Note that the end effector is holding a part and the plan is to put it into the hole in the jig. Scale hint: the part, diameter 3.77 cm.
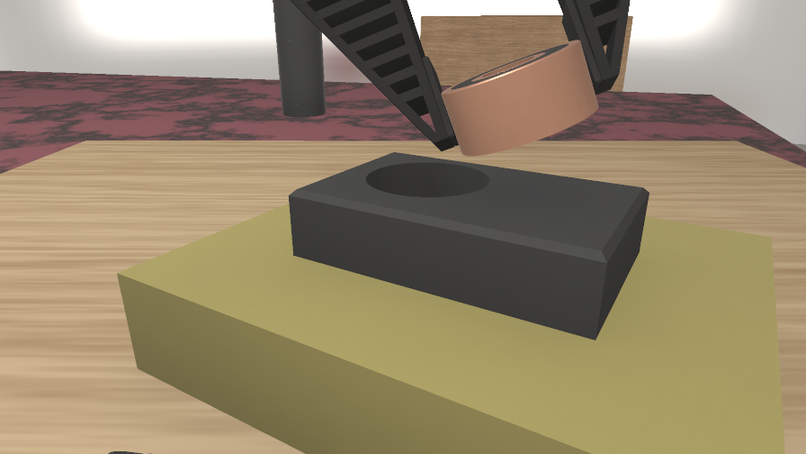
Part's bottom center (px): (527, 129)
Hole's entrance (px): (427, 178)
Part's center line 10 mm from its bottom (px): (516, 93)
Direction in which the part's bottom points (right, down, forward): [0.36, 0.89, 0.26]
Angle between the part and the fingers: 21.2°
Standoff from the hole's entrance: 17.9 mm
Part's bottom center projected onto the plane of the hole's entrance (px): (522, 191)

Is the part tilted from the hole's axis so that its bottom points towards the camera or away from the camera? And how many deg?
2.1° towards

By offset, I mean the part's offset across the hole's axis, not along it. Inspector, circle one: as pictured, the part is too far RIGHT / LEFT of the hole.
Right

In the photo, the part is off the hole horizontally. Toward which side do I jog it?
The left side

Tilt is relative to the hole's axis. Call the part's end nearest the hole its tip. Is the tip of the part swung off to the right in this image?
Yes.

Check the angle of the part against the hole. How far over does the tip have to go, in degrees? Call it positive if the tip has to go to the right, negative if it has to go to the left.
-21.5°

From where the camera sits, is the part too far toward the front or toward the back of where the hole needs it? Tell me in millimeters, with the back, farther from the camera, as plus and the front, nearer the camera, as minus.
-10.5 mm
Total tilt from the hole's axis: 21.6°
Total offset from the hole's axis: 30.0 mm
